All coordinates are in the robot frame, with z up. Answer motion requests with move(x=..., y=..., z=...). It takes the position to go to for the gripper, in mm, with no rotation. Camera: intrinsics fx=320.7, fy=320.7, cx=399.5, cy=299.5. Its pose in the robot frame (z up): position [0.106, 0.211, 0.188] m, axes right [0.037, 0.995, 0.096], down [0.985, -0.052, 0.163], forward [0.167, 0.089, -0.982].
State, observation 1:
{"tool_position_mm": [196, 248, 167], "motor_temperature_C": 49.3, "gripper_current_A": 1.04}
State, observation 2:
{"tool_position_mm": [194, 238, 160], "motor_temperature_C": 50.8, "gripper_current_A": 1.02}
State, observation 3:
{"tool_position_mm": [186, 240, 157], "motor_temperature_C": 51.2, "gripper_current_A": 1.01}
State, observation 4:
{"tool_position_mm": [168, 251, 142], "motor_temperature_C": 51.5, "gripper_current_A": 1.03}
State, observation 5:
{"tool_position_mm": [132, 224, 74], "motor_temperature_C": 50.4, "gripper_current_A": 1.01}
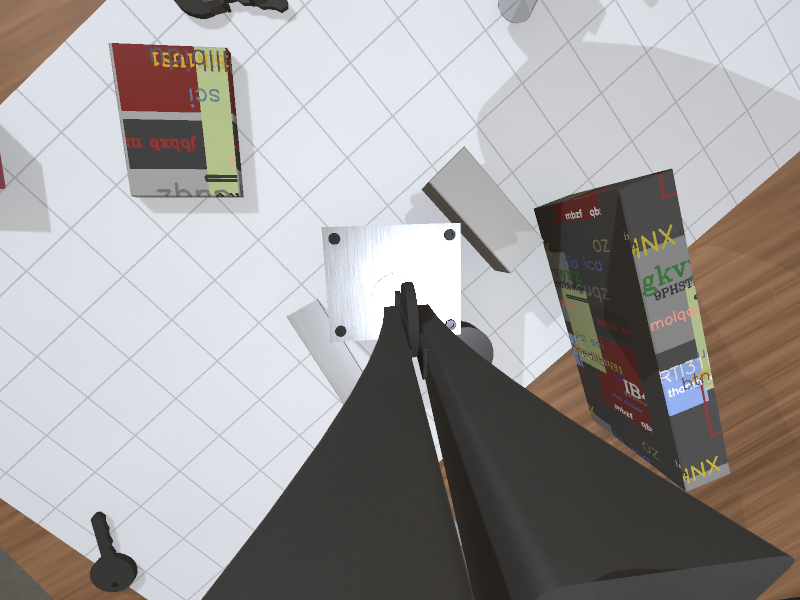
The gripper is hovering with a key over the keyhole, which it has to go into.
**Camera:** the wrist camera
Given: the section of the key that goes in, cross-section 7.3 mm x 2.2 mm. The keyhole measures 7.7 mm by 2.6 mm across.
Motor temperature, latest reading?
50.4 C
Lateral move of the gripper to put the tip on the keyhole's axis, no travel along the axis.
move(x=132, y=224, z=74)
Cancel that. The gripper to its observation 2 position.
move(x=194, y=238, z=160)
